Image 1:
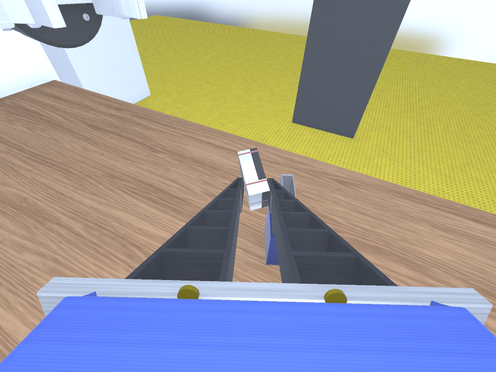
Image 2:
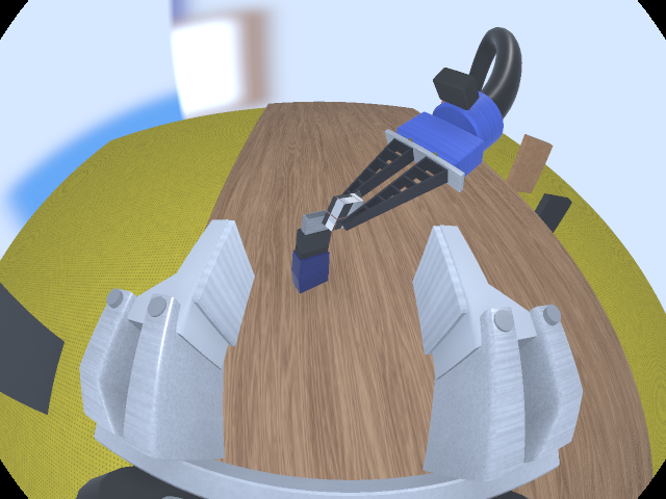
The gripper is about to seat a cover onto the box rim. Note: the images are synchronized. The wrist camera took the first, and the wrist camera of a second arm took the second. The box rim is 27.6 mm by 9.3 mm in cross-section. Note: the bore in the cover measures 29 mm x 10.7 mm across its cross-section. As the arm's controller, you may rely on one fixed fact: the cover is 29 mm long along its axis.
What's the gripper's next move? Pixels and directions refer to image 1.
Tilt the cover's back end 12.4° further from the camera, pivoting on its leading end. Turn it 14.1° clockwise, as seen from its back end. Shift the cover 25 mm to the right and 10 mm further from the camera. Then slide it straight on.
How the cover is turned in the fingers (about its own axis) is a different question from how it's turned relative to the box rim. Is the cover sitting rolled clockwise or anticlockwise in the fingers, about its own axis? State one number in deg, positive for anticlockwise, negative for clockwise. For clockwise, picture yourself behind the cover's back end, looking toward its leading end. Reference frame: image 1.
14.9
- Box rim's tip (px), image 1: [288, 188]
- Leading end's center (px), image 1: [253, 188]
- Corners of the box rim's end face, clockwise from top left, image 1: [281, 174], [293, 174], [296, 203], [284, 203]
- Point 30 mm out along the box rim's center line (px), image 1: [296, 161]
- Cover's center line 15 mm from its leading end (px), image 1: [253, 179]
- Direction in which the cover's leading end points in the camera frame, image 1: [0.04, 0.40, 0.91]
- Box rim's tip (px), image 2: [317, 214]
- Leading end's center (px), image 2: [337, 224]
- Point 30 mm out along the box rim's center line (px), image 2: [321, 188]
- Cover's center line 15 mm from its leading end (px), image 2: [343, 211]
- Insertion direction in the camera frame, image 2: [-0.17, 0.74, 0.65]
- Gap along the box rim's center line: 6 mm
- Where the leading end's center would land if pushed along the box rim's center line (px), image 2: [336, 228]
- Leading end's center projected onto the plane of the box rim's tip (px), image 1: [253, 193]
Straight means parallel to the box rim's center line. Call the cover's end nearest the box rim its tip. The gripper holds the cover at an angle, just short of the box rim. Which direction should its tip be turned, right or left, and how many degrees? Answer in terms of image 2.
Right, 11.6 degrees
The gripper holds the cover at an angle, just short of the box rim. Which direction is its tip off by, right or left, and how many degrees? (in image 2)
Left, 11.6 degrees
